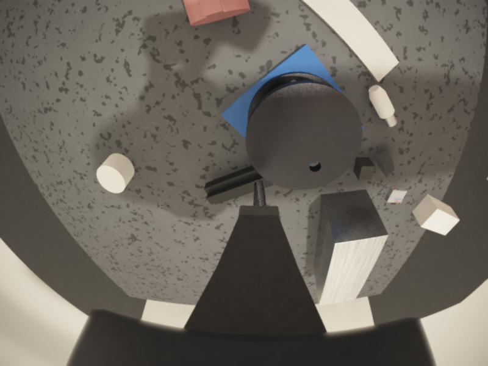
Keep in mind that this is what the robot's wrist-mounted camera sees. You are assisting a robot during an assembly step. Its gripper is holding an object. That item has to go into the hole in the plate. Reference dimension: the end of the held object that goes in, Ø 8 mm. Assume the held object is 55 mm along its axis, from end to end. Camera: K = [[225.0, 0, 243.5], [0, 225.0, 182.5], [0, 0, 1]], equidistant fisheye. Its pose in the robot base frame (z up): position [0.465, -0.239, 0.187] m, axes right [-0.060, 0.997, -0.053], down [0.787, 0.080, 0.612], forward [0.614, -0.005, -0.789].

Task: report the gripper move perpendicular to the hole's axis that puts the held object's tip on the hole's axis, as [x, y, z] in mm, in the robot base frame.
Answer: [-11.5, 41.1, 0.0]
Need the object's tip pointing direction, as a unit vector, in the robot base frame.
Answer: [0.17, 0.00, -0.99]
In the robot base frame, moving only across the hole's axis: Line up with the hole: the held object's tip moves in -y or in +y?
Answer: +y
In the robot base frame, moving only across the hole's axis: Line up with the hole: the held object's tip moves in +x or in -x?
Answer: -x
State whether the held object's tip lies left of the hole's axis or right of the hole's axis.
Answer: Left
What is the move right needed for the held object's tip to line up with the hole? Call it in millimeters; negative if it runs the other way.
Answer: +43
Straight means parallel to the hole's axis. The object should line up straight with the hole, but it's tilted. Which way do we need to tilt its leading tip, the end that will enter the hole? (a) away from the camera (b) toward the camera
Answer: b
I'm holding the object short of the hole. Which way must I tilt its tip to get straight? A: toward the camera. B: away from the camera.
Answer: A
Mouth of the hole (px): (315, 166)
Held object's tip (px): (259, 184)
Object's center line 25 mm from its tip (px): (259, 203)
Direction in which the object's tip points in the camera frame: [0.04, -0.47, 0.88]
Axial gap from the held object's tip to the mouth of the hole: 12 mm
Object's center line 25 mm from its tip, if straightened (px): (258, 209)
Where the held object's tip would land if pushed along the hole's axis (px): (259, 174)
